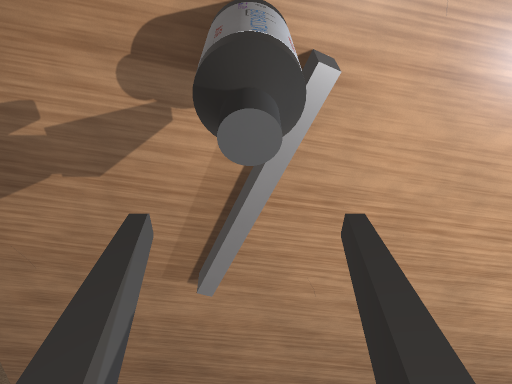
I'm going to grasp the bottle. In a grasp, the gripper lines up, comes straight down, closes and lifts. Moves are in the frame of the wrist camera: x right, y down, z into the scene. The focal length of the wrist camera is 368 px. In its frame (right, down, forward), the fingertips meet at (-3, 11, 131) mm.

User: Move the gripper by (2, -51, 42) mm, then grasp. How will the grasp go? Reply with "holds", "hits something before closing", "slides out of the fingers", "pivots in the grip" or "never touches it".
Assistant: holds

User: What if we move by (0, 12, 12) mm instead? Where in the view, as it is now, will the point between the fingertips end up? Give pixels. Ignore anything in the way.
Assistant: (248, 252)

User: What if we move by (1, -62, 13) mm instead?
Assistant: (250, 60)
